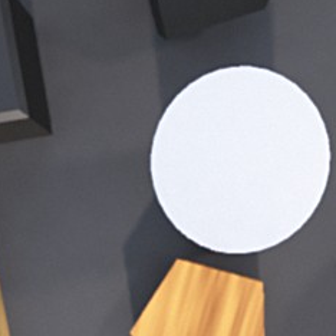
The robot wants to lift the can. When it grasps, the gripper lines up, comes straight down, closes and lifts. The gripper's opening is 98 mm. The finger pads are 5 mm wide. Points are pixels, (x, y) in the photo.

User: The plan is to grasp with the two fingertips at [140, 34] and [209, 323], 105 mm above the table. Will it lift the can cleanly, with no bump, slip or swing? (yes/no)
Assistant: no
